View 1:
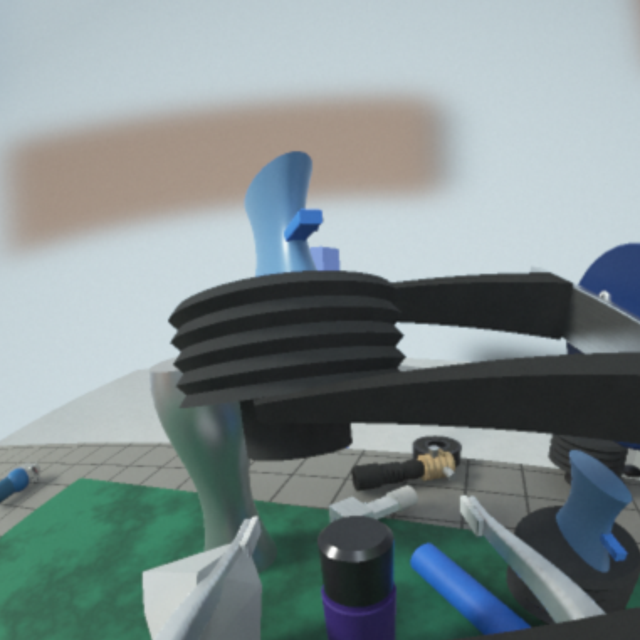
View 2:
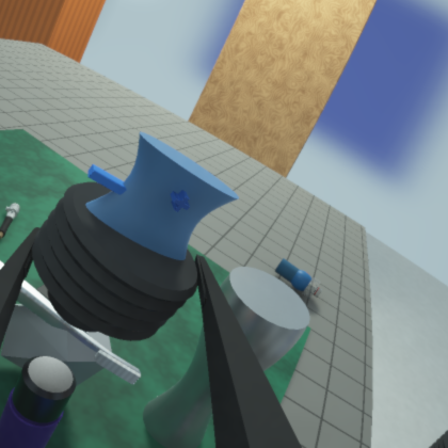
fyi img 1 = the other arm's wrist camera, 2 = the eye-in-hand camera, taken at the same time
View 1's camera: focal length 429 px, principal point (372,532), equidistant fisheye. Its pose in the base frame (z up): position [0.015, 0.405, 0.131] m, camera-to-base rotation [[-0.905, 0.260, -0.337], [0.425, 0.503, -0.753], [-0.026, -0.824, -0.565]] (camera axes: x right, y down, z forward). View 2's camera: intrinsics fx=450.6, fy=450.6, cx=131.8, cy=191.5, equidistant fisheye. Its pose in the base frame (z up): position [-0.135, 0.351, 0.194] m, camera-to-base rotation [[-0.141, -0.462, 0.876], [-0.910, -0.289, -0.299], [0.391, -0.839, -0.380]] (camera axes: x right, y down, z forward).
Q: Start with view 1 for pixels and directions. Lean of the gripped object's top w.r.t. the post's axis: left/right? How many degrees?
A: Left, 2°
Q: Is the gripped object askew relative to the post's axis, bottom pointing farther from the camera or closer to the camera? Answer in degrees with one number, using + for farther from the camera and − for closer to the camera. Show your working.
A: If it were straight, the gripped object would be seen about 67° from end-on
It's seen about 80° from end-on
Its top leans 80 - 67 = 13° farther from the camera, so its bottom points closer to the camera
Answer: -13
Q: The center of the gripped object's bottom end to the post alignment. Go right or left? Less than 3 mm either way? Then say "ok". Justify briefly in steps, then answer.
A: Bottom at (299,448), post at (355,532)
Gap along the axis ≈ 27.7 mm
Pushed straight on, it lands at (311,539)
Its miss has a component of 44.6 px left
Scale that way ≈ 3.53 px/mm
Offset = 44.6 / 3.53 = 12.6 mm
Answer: Right
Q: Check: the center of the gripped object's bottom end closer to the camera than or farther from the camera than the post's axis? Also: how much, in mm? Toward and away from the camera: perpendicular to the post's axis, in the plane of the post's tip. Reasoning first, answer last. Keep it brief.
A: View 1: bottom at (299,448), post at (355,532)
View 2: bottom at (77,304), post at (50,374)
Let g be the gap along the axis, d the offset away from view 1's camera, and s the offset to the right in view 1
s ≈ -12.6 mm
In view 1 it looks 21.5 mm out along the axis: 0.83 g + 0.56 d + 0.04 s = 21.5
In view 2 it looks -2.0 mm across the axis (right is positive): 1.0 d + 0.03 s = -2.0
Solving: g = 27.6 mm, d = -1.6 mm
Answer: Closer, 1.6 mm
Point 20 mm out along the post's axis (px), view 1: (351,469)
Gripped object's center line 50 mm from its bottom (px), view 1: (279,250)
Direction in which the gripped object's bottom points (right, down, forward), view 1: [0.08, 0.92, 0.38]
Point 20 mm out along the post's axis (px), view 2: (66,340)
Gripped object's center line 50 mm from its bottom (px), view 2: (159,206)
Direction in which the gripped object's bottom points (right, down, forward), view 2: [-0.58, 0.74, 0.34]
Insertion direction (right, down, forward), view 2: [-0.39, 0.84, 0.38]
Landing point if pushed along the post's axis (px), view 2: (56,351)
